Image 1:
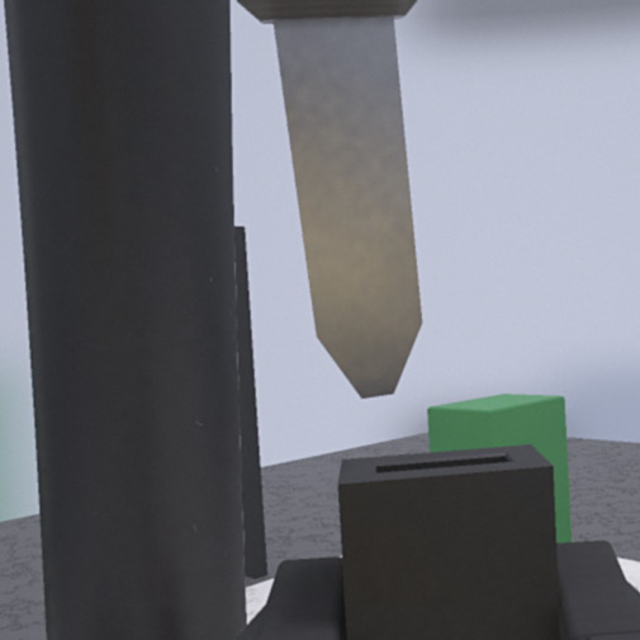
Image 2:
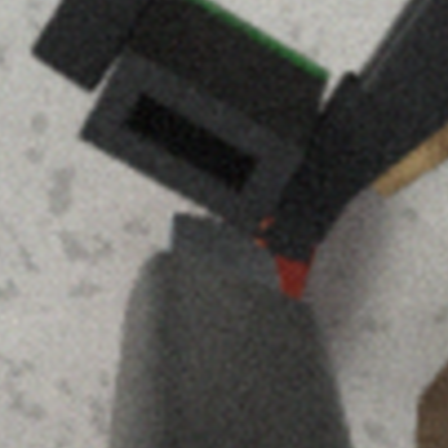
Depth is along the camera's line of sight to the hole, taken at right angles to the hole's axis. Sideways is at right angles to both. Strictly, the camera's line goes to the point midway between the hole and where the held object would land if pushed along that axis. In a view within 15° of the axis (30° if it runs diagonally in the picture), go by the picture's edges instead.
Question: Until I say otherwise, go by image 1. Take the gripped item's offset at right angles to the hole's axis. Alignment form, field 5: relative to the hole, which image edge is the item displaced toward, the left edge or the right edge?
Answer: Left edge

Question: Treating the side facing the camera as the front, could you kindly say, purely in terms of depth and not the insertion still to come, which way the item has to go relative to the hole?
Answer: Toward the front

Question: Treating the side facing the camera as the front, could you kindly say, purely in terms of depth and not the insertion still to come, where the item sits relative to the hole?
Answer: Behind it

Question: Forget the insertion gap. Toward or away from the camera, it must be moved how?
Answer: Toward the camera

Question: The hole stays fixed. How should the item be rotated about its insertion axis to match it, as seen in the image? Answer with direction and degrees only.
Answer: clockwise 6 degrees

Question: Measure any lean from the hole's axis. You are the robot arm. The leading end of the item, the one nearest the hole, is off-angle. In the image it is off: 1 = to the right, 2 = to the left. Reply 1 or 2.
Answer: 1

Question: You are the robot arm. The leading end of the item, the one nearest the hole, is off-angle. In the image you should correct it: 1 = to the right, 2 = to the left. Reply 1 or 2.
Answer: 2

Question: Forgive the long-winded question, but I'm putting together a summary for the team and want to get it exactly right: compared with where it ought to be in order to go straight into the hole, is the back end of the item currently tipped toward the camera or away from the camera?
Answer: Toward
